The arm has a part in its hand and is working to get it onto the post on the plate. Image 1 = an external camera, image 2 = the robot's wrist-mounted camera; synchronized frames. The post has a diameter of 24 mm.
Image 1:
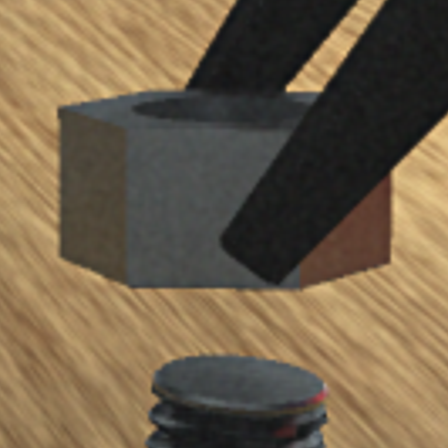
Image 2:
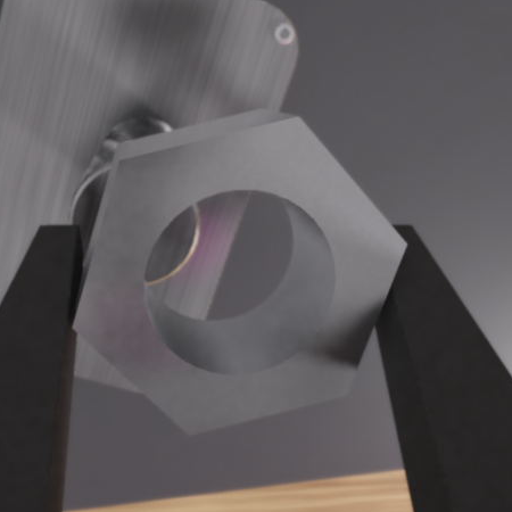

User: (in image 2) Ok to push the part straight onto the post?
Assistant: Not yet. Swing the part's back end 5° left and 4° away from the camera, pivoting on its leading end. Move the part 13 mm left. Then slide it straight on.
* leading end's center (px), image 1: (224, 261)
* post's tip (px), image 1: (241, 378)
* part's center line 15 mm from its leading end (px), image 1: (225, 149)
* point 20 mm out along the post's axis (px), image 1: (254, 229)
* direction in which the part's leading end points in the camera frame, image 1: [-0.01, 0.98, 0.18]
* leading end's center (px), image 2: (215, 246)
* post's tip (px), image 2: (134, 226)
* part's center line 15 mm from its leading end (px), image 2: (233, 273)
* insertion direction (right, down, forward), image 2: [-0.01, -0.34, 0.94]
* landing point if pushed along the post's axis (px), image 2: (210, 224)
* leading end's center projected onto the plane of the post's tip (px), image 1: (217, 349)

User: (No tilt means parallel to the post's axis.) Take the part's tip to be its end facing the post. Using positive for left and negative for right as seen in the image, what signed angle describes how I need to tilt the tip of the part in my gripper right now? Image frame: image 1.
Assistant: 5°

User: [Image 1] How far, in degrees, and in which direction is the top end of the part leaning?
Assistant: 5° to the left
